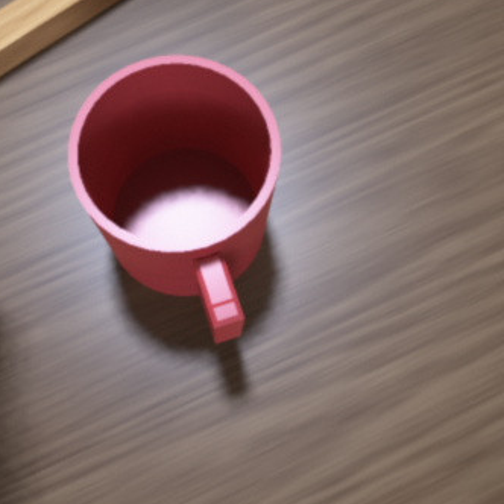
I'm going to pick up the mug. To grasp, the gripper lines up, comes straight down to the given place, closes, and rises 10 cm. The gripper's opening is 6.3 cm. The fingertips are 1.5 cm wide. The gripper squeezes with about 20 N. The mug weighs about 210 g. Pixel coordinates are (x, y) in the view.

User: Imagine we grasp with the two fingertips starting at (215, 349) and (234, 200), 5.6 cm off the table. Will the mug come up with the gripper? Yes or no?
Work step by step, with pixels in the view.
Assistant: Way in: clear.
The fingers overlap it by 2.7 cm from their tips.
Width at the pads: 4.6 cm
Once gripped, the pads press on it about 10° from head-on.
Weight: about 210 g
Center of mass: (185, 205), 4.3 cm horizontally from the middle of where it's gripped
The pads can hold that.
Answer: Yes
